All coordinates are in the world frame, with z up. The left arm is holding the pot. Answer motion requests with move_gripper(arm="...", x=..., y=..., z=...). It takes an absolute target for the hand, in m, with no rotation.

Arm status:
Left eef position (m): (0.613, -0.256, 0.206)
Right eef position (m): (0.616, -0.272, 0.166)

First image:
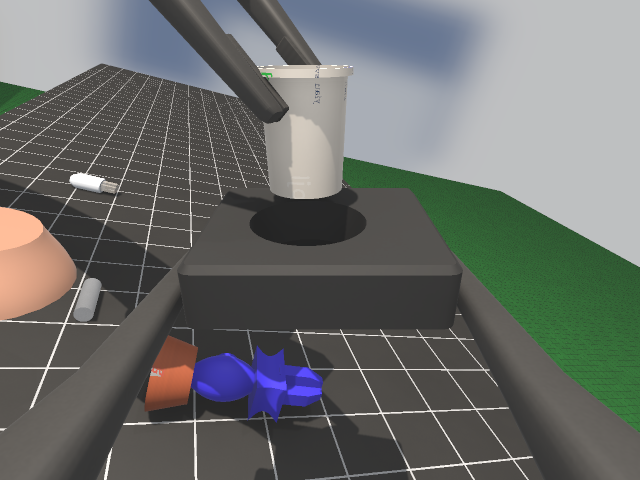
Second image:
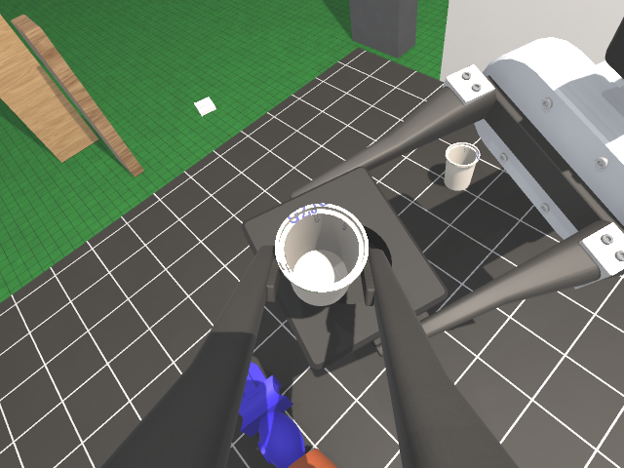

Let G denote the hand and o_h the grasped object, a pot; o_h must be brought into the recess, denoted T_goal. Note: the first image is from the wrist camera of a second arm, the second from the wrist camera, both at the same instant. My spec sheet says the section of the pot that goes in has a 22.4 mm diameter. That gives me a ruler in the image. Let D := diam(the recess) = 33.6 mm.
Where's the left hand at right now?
(0.613, -0.256, 0.206)
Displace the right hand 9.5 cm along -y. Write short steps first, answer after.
Now at (0.616, -0.272, 0.166)
Move by (0.000, -0.095, 0.000)
x: 0.616 + 0.000 = 0.616
y: -0.272 - 0.095 = -0.367
z: 0.166 + 0.000 = 0.166
Answer: move_gripper(arm="right", x=0.616, y=-0.367, z=0.166)
